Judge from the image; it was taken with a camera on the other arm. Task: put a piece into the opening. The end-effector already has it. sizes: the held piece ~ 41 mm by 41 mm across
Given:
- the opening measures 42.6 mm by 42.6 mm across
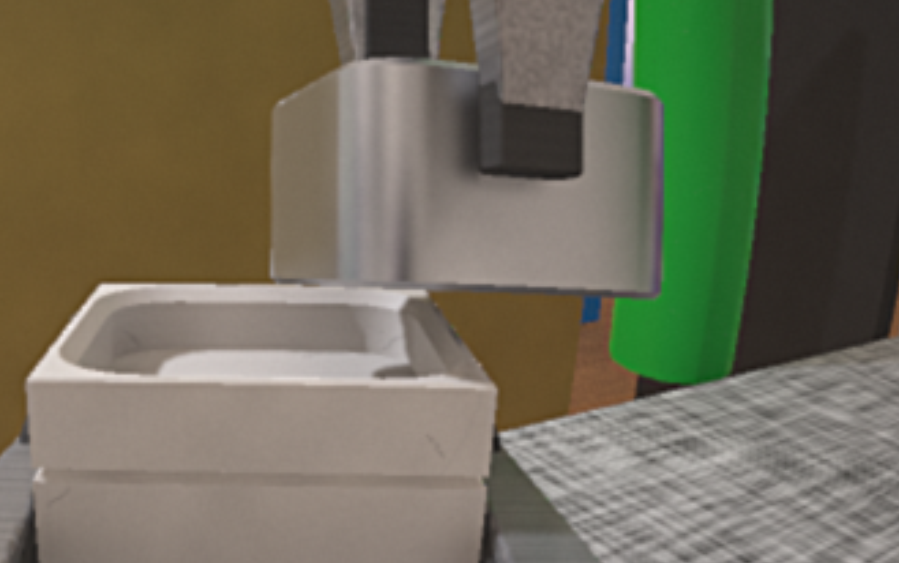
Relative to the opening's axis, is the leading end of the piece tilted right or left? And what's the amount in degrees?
right, 1 degree
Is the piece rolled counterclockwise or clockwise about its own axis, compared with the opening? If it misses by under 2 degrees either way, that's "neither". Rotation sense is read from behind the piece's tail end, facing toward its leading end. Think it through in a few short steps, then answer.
Across its leading end, its midline runs from [306, 285] to [589, 294]
Matched to the opening, that would run from [299, 284] to [605, 295]
So it's rolled about 14° counterclockwise
Answer: counterclockwise
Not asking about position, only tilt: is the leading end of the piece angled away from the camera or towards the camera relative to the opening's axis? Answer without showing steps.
towards
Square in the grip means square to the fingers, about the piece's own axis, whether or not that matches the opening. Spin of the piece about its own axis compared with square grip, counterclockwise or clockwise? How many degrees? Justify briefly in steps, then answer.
Across its leading end, its midline runs from [306, 285] to [589, 294]
Square in the fingers, that would run from [303, 285] to [595, 294]
So it's rolled about 4° counterclockwise
Answer: counterclockwise, 4 degrees
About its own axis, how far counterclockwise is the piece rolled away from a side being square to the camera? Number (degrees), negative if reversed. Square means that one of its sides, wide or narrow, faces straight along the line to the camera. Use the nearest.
+25
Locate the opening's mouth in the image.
[262, 323]
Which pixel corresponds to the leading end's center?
[457, 289]
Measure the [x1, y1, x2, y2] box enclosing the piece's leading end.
[264, 283, 679, 301]
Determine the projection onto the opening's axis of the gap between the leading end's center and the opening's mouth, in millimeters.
5.2 mm
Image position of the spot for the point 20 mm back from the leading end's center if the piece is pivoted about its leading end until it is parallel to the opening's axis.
[465, 129]
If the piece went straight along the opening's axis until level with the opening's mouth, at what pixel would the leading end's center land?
[454, 329]
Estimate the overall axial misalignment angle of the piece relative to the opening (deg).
11 degrees
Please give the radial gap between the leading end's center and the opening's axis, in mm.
24.2 mm
